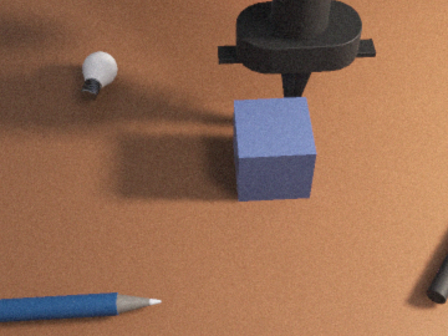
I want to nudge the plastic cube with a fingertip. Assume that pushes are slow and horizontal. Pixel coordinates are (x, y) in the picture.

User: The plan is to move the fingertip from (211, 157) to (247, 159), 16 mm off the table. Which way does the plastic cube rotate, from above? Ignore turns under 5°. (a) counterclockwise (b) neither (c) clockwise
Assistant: b
